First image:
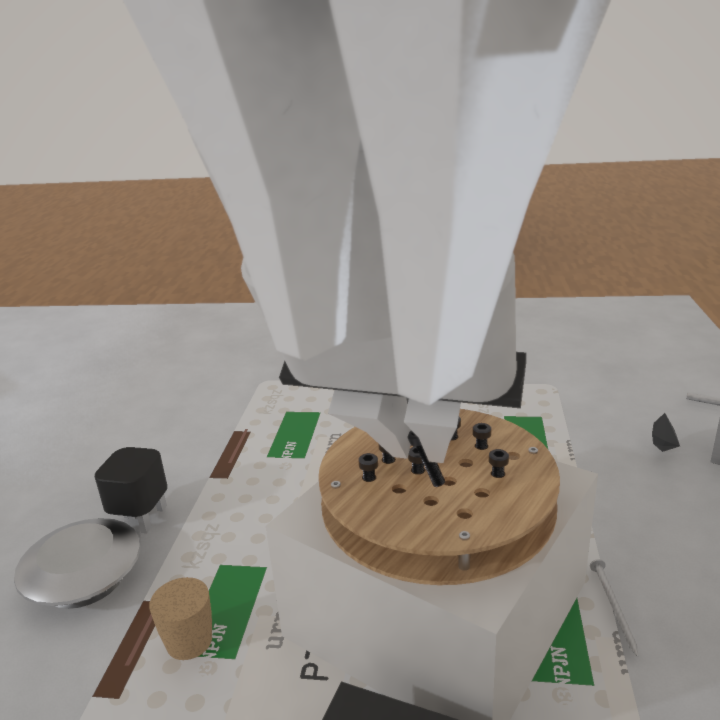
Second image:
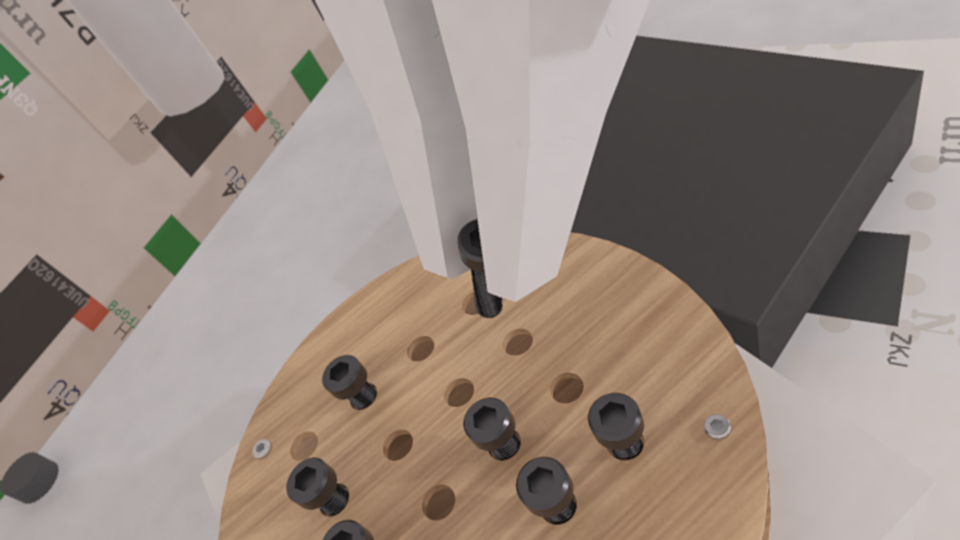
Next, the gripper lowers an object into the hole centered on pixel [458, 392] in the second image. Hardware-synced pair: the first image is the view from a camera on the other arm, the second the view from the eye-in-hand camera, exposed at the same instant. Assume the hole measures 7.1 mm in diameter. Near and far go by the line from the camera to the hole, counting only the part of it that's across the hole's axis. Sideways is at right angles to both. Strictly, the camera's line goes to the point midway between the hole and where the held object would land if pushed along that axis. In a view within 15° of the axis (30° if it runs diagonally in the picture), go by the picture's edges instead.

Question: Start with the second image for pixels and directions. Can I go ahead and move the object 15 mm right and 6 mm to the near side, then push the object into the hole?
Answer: No. That move goes the wrong way. Tilt the object's top 9° left and 18° to the far side, pivoting on its tip. Move the object 15 mm left and 6 mm to the near side. Then guide it straight in.

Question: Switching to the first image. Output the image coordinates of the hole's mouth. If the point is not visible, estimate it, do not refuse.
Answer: (449, 481)

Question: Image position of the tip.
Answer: (439, 483)

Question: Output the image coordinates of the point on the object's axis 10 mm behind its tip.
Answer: (431, 465)

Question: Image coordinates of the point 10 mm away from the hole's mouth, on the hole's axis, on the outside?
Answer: (449, 463)

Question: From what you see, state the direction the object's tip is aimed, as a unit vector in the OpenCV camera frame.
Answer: [0.39, 0.86, 0.33]

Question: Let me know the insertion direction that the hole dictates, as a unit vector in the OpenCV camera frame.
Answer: [0.06, 0.89, 0.45]

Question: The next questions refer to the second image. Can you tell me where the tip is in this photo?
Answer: (489, 306)

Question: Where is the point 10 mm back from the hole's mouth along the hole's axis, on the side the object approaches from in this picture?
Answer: (441, 368)

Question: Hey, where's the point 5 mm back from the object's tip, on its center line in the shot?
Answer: (488, 296)

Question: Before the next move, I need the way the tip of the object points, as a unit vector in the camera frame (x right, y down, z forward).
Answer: [0.05, 0.49, 0.87]

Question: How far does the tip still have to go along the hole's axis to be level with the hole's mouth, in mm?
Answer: 11 mm

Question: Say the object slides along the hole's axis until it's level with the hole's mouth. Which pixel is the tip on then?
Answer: (504, 334)

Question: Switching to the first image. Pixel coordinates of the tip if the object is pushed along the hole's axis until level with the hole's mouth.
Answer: (439, 502)

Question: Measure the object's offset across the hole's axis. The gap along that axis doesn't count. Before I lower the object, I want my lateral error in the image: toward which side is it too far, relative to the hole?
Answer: The left.
